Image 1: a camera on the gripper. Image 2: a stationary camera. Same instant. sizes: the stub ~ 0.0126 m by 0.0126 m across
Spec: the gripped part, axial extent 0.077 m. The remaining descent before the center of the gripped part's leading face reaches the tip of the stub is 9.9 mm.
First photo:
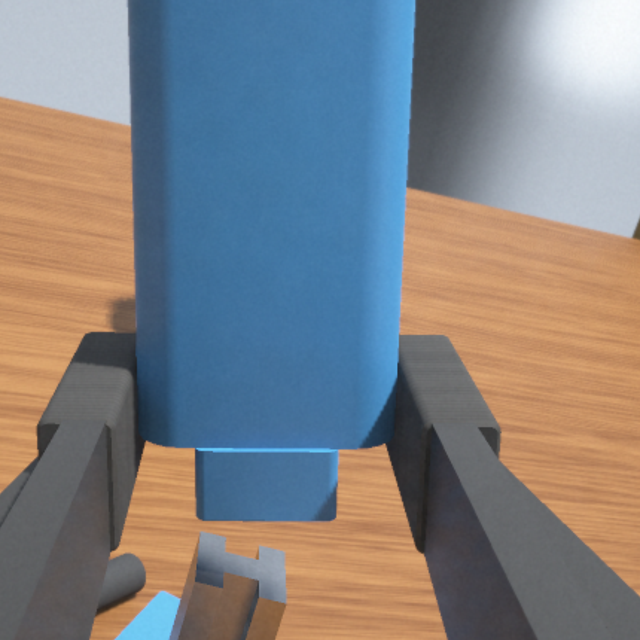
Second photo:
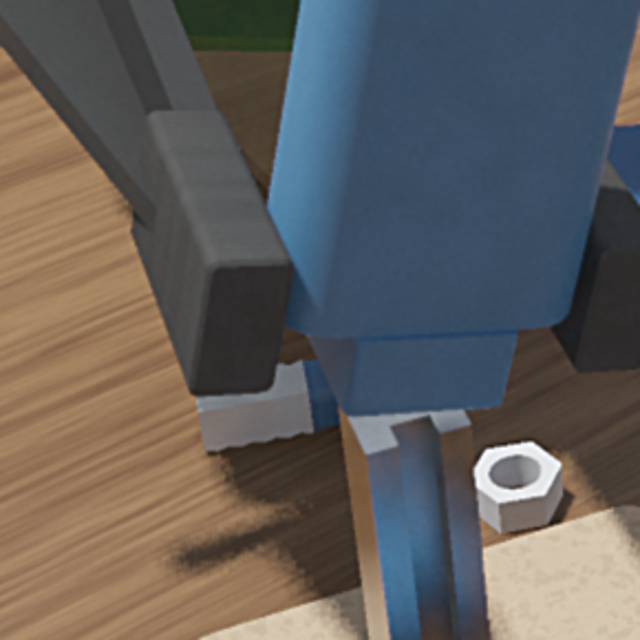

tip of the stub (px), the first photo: [241, 565]
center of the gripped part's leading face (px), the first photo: [265, 489]
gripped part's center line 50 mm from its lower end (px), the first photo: [269, 131]
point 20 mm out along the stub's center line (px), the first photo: [280, 439]
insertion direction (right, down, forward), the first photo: [-0.26, 0.92, 0.28]
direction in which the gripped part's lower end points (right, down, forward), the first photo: [-0.01, 0.96, 0.27]
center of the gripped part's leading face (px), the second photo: [401, 364]
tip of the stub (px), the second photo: [403, 407]
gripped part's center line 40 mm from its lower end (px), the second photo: [465, 53]
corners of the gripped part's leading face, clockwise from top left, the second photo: [299, 322], [453, 314], [505, 408], [344, 420]
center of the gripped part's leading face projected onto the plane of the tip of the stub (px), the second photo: [409, 432]
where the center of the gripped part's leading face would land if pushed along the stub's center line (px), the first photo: [247, 548]
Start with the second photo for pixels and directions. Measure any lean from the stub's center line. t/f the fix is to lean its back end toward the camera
true
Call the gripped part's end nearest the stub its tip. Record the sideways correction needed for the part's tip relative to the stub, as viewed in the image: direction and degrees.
Right, 15°
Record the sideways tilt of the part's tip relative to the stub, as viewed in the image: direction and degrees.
Left, 15°
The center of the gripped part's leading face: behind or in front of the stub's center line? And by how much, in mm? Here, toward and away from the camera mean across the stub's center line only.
in front, 4.6 mm
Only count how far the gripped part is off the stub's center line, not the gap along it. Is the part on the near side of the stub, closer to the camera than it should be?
Yes
